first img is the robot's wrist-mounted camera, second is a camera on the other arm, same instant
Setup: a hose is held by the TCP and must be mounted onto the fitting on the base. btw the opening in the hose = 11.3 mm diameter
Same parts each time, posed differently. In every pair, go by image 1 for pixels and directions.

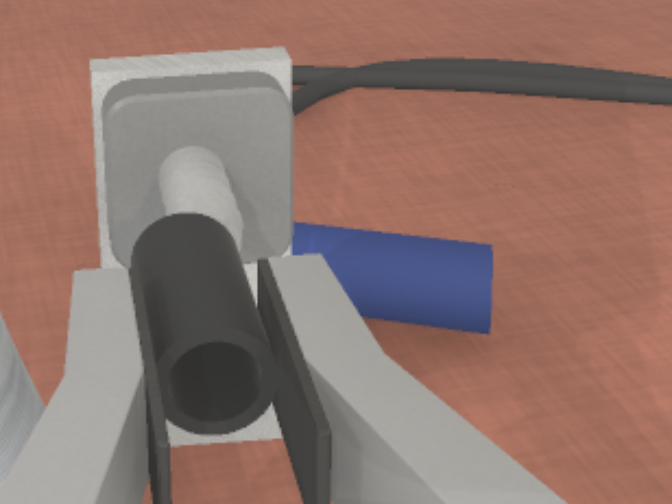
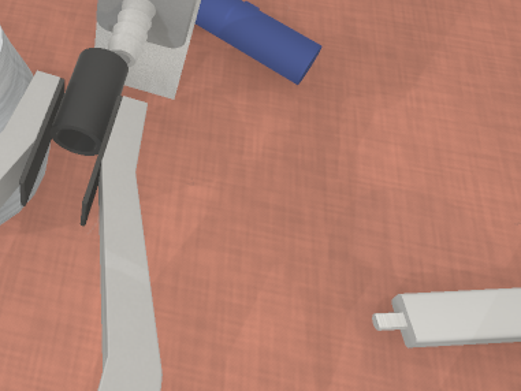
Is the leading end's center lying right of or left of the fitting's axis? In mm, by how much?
Left, 4 mm
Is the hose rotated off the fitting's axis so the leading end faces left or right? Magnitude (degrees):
0 deg
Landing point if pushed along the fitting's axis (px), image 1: (181, 246)

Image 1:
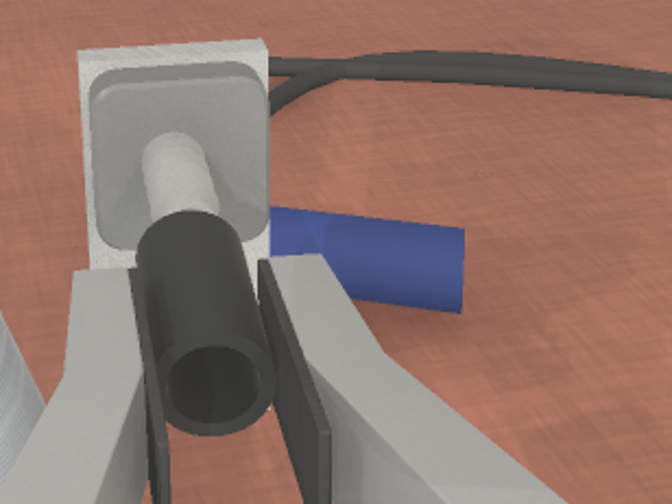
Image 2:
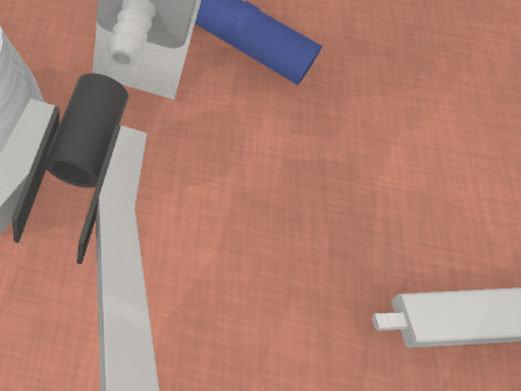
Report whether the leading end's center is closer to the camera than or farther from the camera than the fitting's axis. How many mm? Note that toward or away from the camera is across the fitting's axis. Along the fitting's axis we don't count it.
Closer, 4 mm
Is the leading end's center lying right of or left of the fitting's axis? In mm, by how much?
Left, 1 mm
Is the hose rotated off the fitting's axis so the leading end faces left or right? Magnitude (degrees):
Right, 2 deg
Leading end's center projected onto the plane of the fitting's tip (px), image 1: (177, 205)

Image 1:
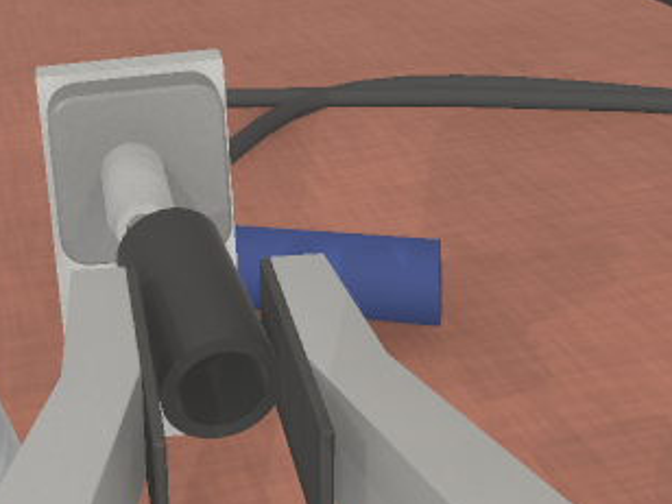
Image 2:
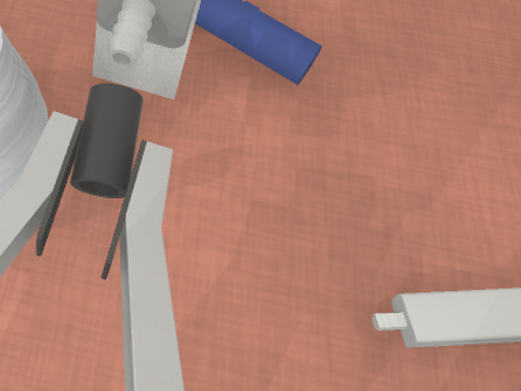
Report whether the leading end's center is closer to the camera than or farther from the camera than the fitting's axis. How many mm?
Closer, 4 mm
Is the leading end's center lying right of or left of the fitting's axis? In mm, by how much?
Right, 3 mm
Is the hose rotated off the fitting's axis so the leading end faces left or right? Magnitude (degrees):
Left, 5 deg
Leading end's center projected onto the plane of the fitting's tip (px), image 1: (157, 203)

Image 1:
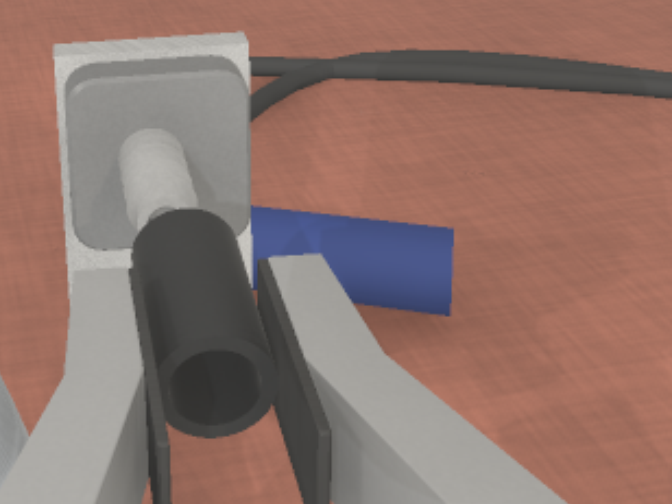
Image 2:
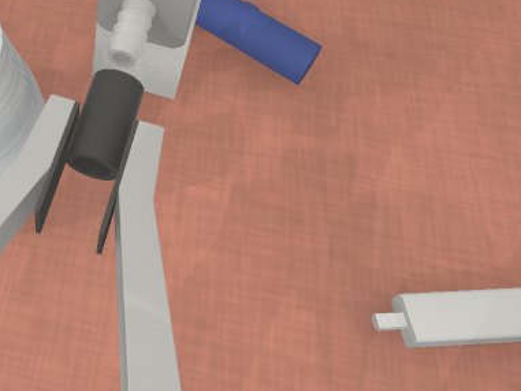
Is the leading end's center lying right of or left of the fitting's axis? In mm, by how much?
Right, 2 mm
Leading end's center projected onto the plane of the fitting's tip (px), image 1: (176, 221)

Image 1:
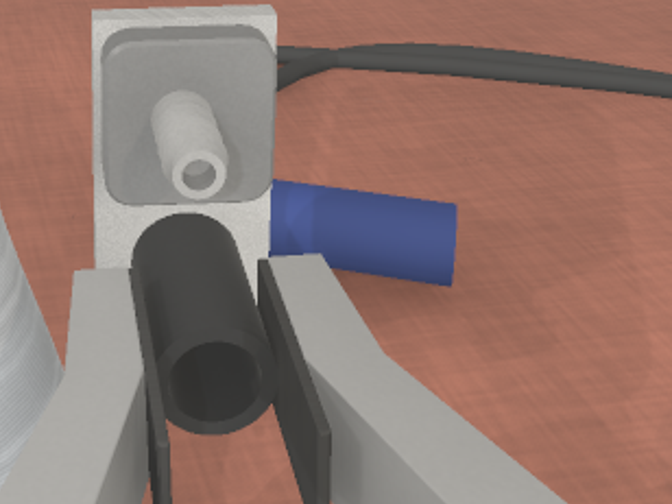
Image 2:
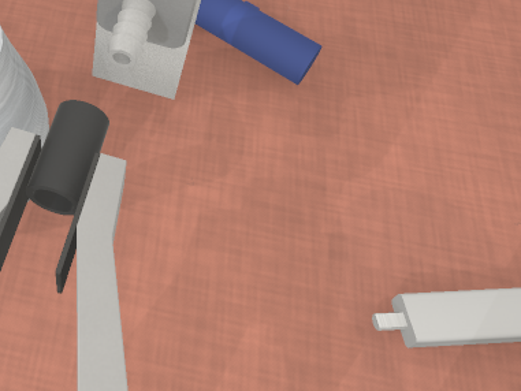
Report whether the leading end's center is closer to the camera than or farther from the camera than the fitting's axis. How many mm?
Farther, 1 mm
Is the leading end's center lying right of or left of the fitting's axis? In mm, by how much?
Left, 5 mm
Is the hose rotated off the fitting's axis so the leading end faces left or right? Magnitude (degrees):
0 deg
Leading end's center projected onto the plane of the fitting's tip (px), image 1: (167, 187)
